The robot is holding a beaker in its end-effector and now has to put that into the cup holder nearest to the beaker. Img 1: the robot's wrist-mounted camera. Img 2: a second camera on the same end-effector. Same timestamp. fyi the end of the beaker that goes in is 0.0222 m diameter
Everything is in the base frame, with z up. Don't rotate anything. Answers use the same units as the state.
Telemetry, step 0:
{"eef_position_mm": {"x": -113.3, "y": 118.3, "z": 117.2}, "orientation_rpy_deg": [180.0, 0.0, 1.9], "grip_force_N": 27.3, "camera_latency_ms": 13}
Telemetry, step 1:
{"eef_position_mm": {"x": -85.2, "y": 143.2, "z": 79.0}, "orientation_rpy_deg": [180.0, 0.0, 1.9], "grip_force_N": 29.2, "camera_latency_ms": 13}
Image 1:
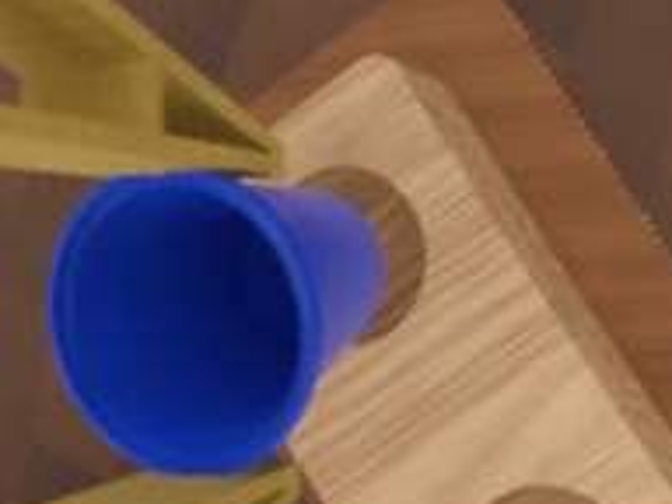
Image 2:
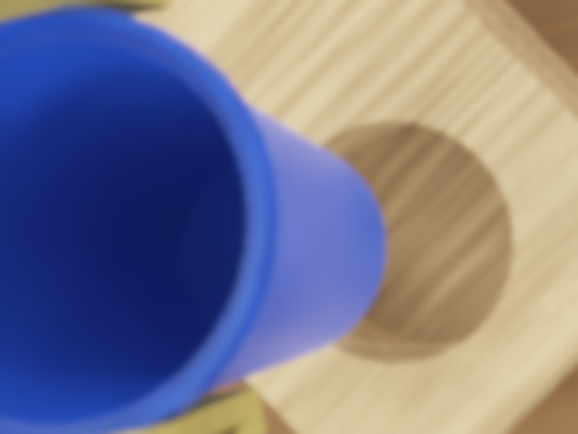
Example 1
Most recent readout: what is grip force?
29.2 N
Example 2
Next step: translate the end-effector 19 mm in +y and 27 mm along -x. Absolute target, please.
{"x": -112.2, "y": 162.2, "z": 79.0}
